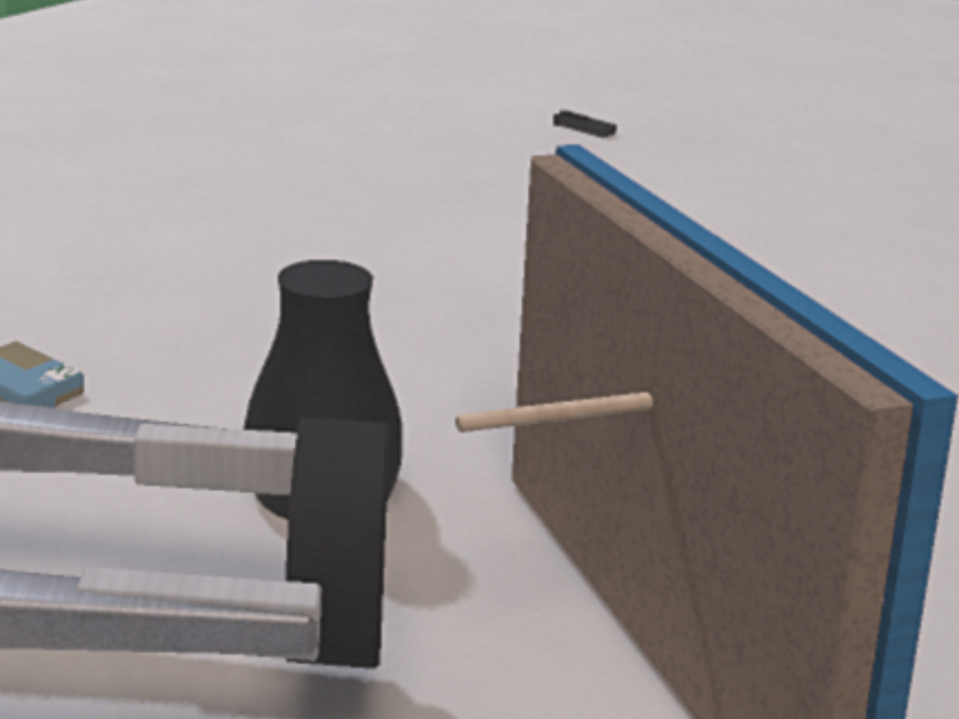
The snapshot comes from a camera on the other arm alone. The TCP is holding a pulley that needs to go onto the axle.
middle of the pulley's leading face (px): (385, 543)
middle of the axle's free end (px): (457, 423)
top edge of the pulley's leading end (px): (390, 423)
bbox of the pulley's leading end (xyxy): [380, 424, 390, 669]
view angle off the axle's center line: 70°
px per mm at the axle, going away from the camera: 1.9
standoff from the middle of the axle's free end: 15.8 mm
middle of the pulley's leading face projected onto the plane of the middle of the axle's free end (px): (470, 532)
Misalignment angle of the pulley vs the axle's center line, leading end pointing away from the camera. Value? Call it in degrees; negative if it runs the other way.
-16
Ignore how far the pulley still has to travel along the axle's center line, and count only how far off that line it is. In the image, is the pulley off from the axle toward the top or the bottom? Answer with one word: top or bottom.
bottom
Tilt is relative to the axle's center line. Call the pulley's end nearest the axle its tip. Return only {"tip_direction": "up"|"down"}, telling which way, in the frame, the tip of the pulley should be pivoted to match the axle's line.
{"tip_direction": "up"}
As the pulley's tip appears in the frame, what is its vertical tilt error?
Tip tilted down
